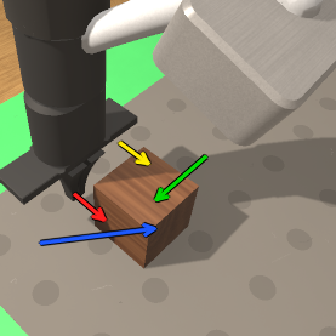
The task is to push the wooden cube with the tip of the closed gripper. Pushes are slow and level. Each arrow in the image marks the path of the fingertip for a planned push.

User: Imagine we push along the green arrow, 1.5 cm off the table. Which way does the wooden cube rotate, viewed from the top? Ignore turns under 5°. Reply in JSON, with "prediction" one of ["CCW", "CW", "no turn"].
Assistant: {"prediction": "no turn"}
